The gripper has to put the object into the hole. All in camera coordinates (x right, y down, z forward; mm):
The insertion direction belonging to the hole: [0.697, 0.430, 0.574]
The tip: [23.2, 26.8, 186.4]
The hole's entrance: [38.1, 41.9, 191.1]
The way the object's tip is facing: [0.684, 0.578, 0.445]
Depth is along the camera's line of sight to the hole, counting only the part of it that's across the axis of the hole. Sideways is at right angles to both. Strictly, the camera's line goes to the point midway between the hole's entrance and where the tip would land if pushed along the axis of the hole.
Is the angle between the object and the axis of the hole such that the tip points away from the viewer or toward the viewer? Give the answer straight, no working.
toward
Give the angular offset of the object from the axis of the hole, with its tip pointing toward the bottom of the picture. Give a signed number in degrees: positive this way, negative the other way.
+8
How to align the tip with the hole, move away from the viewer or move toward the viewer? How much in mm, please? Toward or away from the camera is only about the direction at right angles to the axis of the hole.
toward, 7 mm
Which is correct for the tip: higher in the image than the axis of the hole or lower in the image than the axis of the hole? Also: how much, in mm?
higher, 6 mm
